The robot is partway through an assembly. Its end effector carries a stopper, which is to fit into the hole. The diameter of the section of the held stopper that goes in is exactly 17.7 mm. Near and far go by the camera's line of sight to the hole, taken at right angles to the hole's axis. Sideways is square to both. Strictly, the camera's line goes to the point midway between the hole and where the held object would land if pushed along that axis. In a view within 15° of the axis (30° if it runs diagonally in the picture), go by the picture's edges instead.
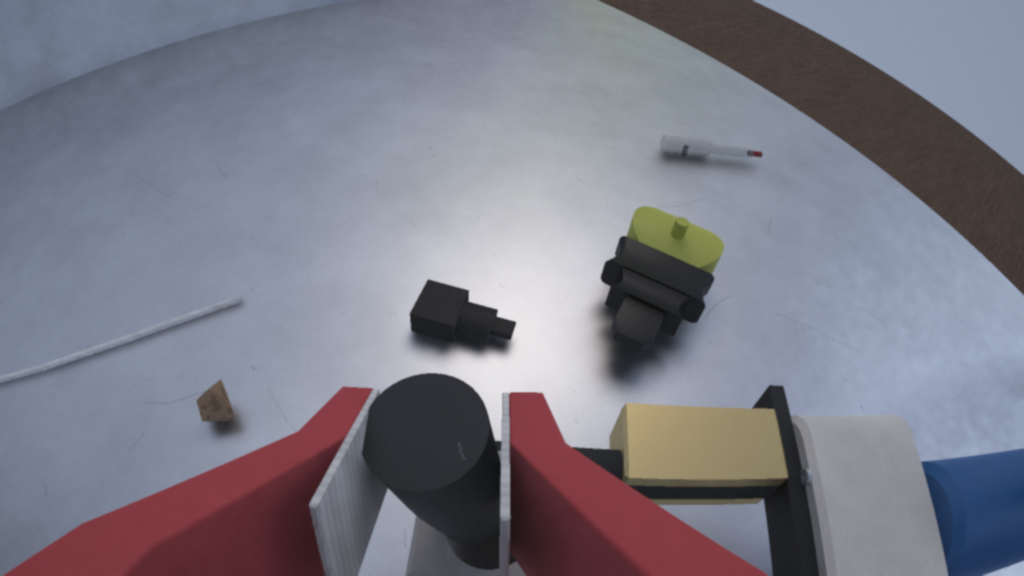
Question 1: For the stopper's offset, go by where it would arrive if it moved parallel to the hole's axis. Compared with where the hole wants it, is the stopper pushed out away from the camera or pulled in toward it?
Pushed out
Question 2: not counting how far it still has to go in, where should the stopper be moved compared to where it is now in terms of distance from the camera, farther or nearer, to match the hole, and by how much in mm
nearer, 3.2 mm
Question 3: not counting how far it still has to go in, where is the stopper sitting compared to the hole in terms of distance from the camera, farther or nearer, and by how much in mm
farther, 3.2 mm
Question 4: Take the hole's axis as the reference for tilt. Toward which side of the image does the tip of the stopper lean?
Right
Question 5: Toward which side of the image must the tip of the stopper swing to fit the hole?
Left
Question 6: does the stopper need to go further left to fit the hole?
no
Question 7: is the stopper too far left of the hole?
yes
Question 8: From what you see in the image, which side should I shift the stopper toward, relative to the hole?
The right
